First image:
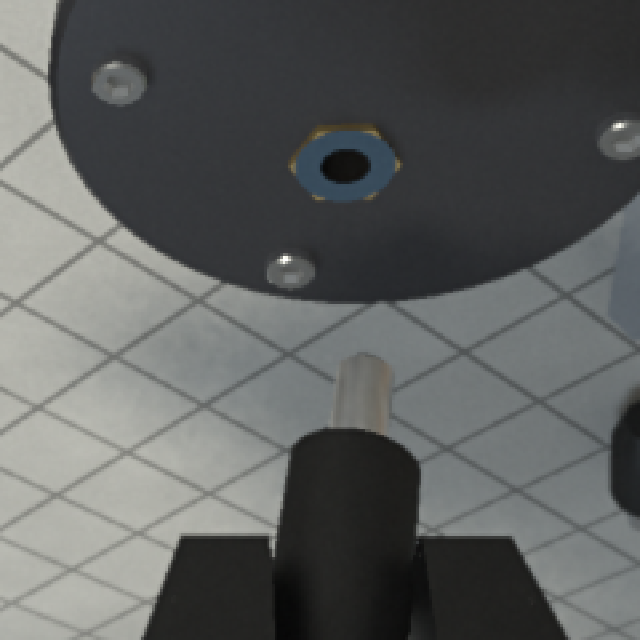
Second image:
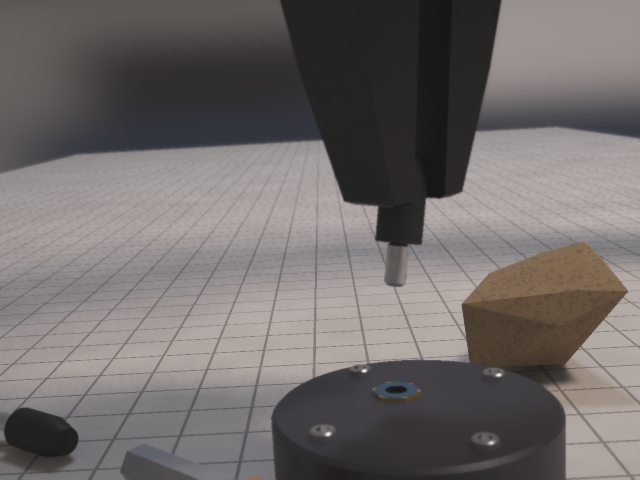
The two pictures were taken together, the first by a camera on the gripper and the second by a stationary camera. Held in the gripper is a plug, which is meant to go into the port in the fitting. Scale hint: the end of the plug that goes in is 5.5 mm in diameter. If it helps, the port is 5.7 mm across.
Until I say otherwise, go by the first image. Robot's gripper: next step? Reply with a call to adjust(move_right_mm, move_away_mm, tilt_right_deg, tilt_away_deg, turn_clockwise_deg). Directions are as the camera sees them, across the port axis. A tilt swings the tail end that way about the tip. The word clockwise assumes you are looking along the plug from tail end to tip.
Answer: adjust(0.0, 0.9, 10, 2, 0)
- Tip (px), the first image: [366, 366]
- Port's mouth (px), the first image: [345, 166]
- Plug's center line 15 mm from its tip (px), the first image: [349, 506]
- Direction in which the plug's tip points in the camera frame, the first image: [0.19, -0.65, 0.74]
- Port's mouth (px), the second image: [396, 389]
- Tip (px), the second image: [394, 286]
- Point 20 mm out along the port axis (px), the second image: [393, 314]
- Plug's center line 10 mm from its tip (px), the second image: [398, 246]
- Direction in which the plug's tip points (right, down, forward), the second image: [-0.08, 1.00, 0.05]
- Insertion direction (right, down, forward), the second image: [0.06, 0.98, 0.17]
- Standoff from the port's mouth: 27.6 mm
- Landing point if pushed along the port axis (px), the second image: [399, 390]
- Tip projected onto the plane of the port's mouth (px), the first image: [345, 161]
